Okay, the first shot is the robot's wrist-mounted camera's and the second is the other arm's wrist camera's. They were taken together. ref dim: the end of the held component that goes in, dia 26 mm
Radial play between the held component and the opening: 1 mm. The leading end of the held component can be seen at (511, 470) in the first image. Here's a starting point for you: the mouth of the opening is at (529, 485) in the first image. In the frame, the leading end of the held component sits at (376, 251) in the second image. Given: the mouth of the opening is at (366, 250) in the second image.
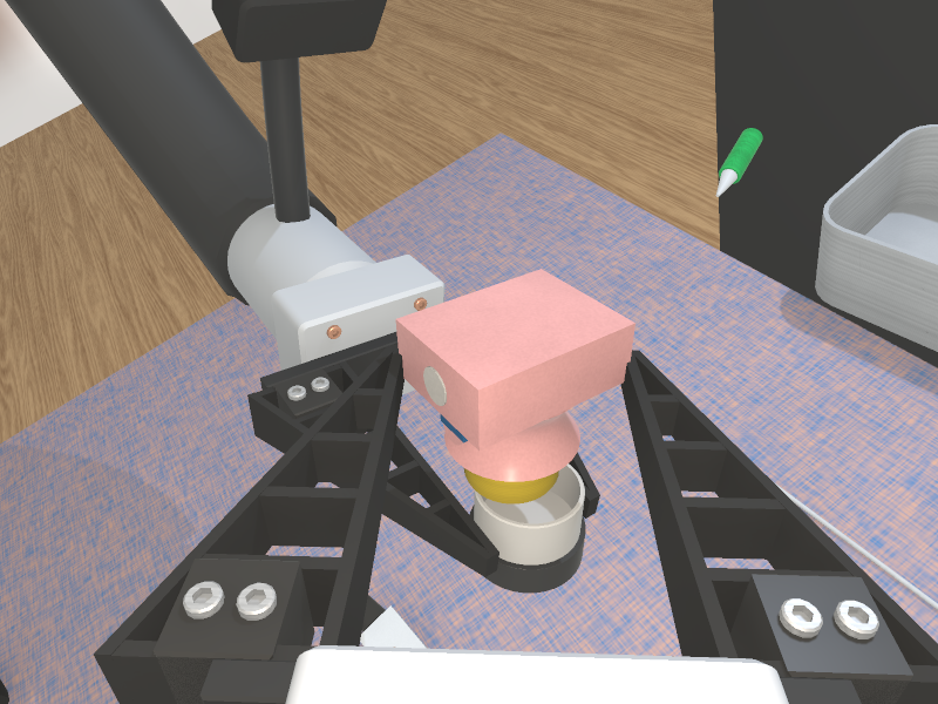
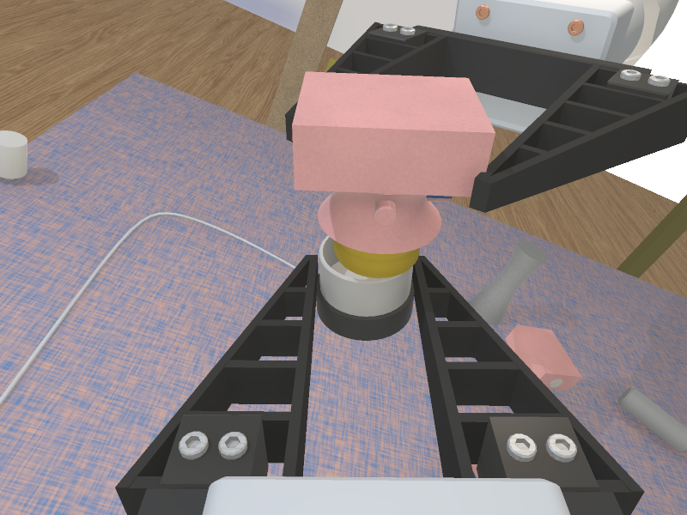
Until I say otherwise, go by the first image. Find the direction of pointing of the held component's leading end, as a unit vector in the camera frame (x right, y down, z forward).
[0.02, 0.83, 0.55]
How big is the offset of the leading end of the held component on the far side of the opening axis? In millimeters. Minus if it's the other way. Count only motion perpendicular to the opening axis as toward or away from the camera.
+1.8
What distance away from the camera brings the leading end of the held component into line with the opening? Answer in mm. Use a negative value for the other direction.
-1.8
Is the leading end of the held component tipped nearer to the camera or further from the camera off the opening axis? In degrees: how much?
Further, 1.2°
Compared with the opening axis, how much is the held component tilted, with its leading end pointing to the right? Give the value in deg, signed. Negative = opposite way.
+1.2
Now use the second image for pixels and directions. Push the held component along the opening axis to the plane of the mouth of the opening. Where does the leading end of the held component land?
(375, 260)
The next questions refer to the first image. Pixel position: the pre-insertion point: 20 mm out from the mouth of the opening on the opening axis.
(533, 428)
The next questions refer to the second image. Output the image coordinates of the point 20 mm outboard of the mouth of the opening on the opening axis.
(368, 196)
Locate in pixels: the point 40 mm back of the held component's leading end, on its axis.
(387, 129)
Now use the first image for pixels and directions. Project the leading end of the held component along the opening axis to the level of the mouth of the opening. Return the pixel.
(510, 479)
